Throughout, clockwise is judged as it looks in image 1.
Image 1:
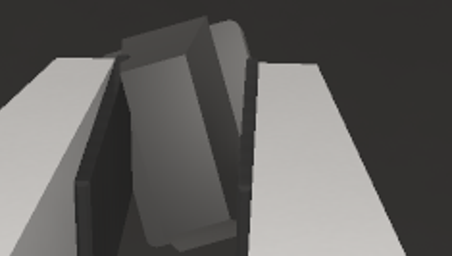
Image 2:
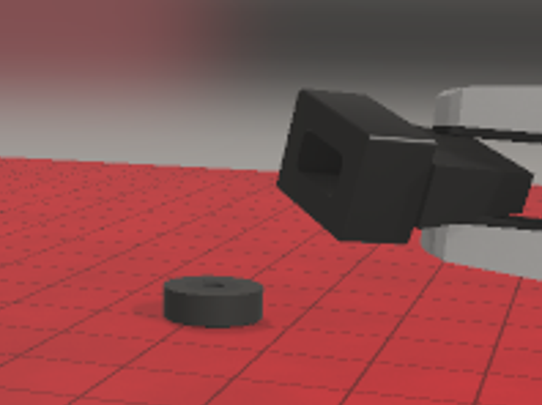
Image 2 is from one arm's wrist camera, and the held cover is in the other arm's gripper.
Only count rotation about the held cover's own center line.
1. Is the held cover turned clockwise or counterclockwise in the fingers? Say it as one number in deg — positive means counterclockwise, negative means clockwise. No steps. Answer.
17

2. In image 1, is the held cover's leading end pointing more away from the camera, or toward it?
away
